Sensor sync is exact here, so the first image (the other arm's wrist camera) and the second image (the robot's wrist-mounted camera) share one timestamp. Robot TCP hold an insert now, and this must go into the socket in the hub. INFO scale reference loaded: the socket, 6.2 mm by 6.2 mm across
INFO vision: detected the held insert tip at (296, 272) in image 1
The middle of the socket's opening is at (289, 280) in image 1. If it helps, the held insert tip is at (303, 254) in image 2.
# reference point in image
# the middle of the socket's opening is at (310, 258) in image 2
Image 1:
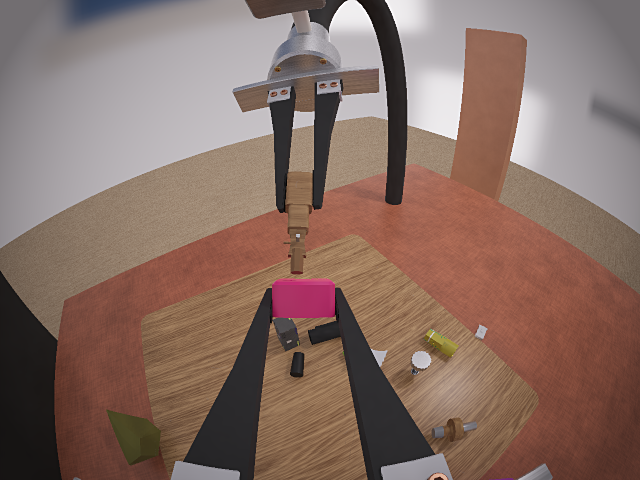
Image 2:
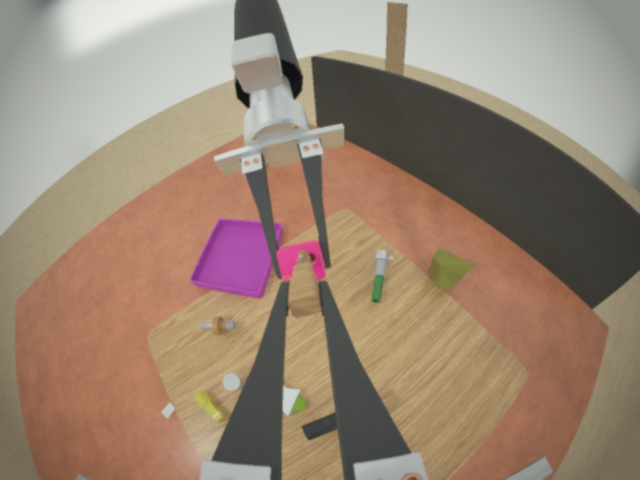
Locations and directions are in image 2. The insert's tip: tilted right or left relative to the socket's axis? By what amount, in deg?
Left, 3.2 degrees
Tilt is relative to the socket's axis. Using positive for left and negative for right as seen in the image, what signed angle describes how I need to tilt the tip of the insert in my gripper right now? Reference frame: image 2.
-3.2°
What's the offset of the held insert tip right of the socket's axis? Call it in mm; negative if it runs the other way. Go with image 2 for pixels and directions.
-4
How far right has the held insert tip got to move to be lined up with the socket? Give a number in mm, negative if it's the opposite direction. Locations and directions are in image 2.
4
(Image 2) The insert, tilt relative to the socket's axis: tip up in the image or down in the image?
Up
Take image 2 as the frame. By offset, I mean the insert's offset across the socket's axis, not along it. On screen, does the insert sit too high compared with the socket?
Yes
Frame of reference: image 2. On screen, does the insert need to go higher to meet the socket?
No
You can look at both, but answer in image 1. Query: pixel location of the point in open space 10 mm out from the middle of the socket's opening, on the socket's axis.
(289, 259)
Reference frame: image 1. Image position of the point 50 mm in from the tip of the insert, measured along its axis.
(299, 183)
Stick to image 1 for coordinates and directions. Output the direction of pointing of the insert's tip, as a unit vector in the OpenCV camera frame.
[0.01, 0.91, -0.41]
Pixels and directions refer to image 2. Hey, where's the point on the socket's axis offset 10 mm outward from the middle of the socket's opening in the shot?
(310, 260)
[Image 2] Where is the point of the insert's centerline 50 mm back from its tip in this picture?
(304, 302)
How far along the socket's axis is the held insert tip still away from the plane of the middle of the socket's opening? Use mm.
4 mm
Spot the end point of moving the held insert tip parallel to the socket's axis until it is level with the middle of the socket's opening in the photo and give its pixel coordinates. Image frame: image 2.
(303, 253)
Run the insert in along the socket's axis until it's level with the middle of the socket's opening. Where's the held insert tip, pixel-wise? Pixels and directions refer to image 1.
(296, 280)
